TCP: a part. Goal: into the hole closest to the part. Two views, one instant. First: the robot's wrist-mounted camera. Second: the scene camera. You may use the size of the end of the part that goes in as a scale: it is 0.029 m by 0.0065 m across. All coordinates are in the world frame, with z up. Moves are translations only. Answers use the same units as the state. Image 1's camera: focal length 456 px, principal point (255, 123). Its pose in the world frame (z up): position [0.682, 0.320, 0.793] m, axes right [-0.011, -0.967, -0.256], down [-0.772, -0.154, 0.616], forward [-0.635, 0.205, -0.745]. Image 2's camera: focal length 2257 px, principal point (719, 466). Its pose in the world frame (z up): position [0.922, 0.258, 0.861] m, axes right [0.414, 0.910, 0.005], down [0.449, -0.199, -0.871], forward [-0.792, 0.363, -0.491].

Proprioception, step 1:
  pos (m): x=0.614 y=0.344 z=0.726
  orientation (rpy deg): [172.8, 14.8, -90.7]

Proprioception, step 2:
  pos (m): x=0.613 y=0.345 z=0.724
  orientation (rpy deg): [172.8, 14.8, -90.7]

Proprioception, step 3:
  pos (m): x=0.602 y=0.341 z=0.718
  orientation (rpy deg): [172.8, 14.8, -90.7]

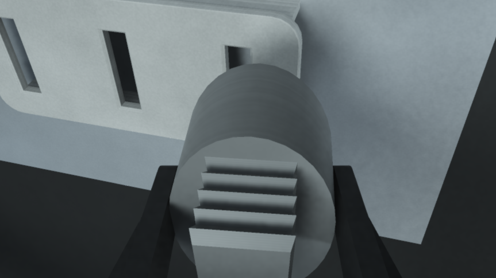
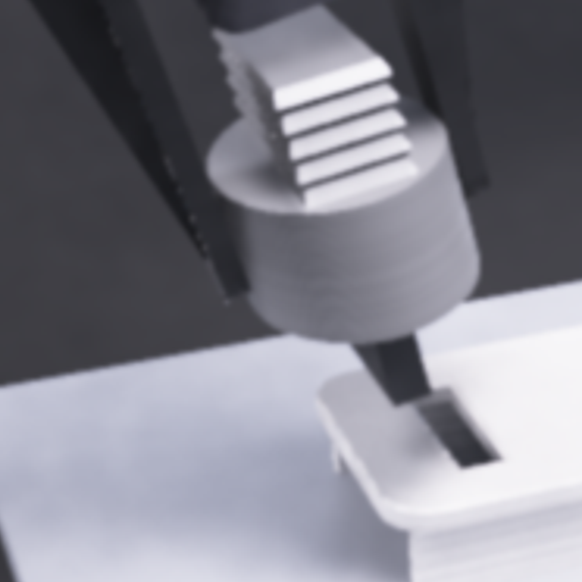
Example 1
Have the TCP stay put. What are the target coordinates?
x=0.602 y=0.341 z=0.718
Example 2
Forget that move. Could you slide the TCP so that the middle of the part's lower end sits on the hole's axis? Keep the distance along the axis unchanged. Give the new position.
x=0.596 y=0.353 z=0.718
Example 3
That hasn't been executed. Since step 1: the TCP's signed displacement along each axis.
x=-0.012 y=-0.003 z=-0.008
